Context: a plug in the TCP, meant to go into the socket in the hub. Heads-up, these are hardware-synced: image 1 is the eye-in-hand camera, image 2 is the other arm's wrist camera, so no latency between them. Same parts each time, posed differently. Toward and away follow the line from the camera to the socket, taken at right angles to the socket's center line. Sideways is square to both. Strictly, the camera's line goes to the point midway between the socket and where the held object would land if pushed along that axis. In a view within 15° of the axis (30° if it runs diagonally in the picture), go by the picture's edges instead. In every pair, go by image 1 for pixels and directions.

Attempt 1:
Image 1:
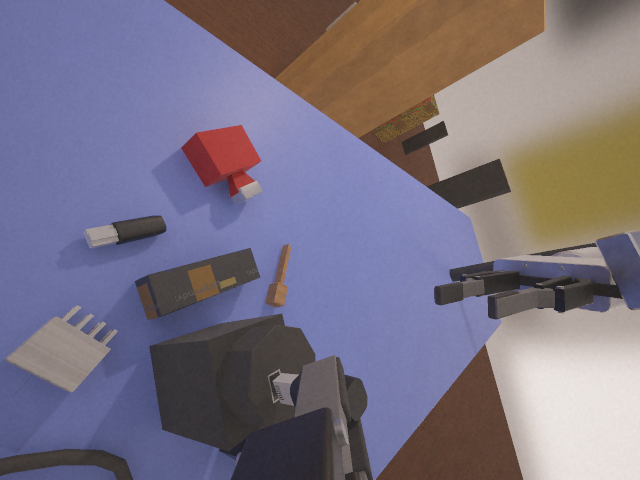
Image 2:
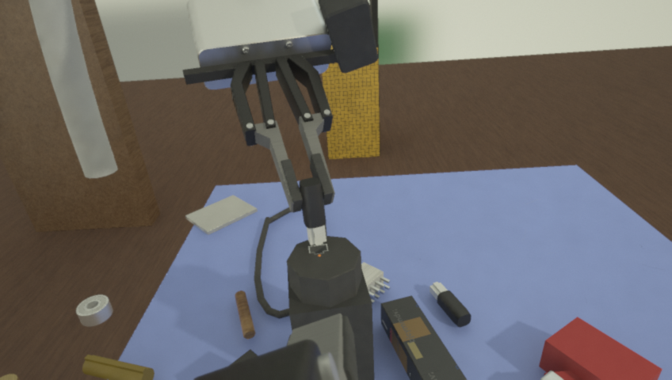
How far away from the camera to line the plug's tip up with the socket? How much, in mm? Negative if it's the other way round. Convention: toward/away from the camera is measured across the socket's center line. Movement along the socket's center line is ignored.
1.6
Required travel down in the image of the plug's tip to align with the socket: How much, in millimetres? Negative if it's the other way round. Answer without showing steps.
-0.8
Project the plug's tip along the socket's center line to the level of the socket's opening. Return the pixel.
[274, 387]
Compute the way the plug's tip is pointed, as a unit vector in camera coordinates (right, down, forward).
[-0.74, 0.24, 0.63]

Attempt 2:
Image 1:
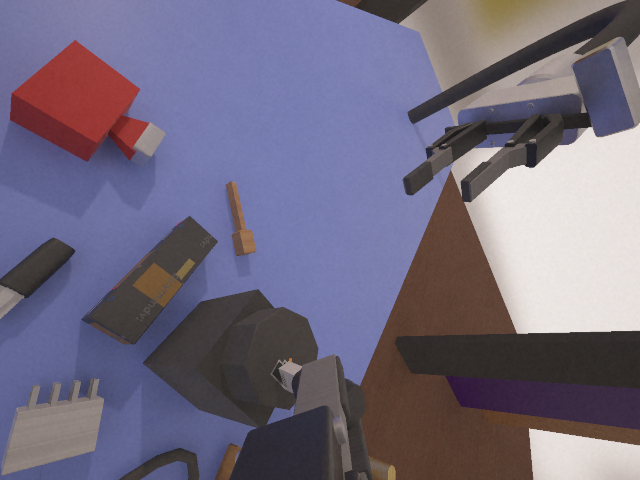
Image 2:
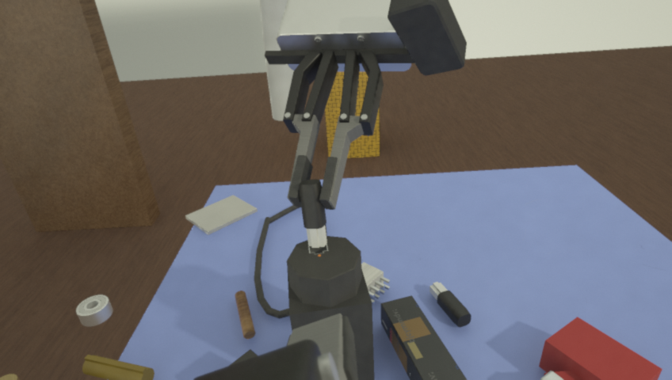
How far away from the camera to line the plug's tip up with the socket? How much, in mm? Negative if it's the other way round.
0.0
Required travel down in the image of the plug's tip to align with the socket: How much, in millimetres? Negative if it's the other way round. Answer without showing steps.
0.1
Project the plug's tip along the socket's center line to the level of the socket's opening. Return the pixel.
[282, 374]
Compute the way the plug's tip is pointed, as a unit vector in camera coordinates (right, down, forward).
[-0.65, 0.11, 0.75]

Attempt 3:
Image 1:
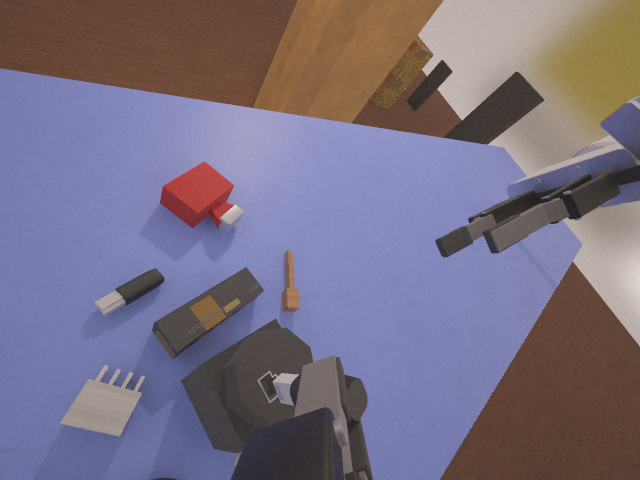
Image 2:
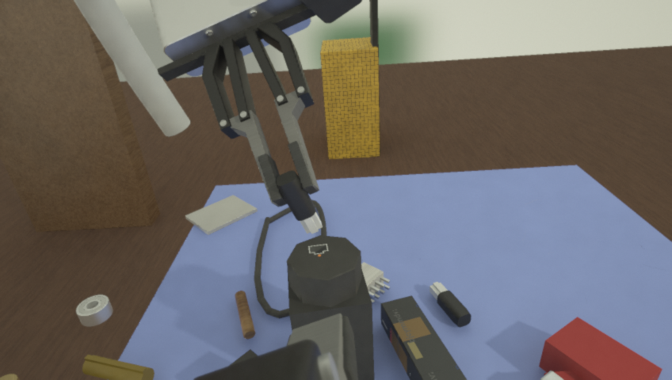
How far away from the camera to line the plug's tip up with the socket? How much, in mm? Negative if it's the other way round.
1.3
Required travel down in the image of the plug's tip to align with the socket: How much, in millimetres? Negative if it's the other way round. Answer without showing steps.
-1.9
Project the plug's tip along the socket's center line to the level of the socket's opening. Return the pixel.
[268, 391]
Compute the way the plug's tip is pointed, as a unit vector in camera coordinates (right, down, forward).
[-0.74, 0.24, 0.63]
